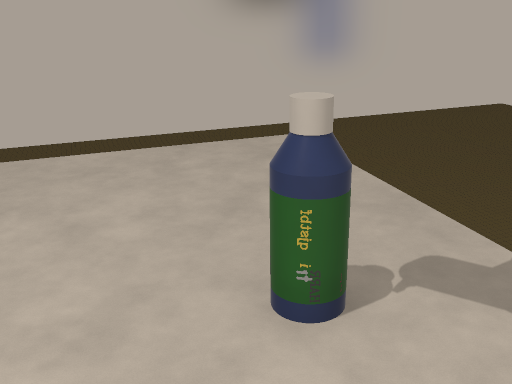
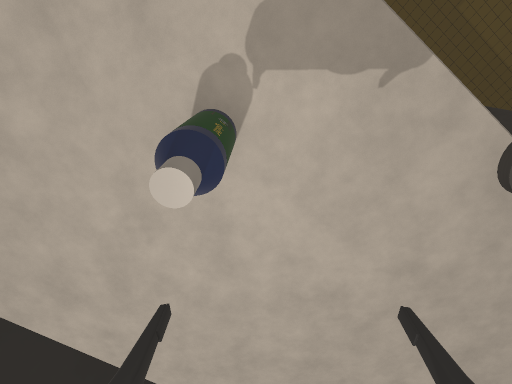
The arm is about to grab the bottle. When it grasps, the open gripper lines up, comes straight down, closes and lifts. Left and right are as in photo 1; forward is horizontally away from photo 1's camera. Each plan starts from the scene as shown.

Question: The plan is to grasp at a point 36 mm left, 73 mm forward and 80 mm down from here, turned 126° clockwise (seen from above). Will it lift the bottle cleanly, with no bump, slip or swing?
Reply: Yes.

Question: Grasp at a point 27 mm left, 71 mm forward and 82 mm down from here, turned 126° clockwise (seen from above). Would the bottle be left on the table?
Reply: No

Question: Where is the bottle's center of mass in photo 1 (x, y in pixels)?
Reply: (309, 222)

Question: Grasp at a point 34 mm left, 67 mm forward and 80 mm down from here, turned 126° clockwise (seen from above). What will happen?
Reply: It's held firmly, and lifts cleanly.

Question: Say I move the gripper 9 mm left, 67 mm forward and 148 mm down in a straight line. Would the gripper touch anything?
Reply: Yes

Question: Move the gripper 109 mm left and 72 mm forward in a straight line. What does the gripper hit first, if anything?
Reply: Nothing
